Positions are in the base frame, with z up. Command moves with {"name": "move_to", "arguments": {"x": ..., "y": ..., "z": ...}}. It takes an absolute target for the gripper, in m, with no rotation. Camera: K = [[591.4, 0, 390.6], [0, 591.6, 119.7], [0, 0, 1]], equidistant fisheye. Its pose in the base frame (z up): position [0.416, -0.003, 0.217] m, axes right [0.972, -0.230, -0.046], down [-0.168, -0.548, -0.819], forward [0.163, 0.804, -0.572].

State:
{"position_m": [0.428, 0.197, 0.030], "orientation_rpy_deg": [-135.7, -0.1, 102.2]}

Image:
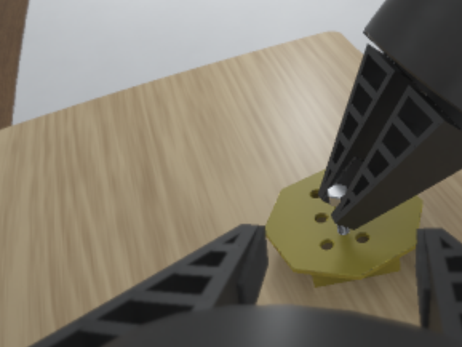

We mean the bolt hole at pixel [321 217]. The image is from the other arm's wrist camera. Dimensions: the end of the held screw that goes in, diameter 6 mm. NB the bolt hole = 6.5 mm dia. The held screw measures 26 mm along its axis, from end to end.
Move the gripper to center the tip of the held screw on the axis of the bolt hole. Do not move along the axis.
{"name": "move_to", "arguments": {"x": 0.419, "y": 0.211, "z": 0.030}}
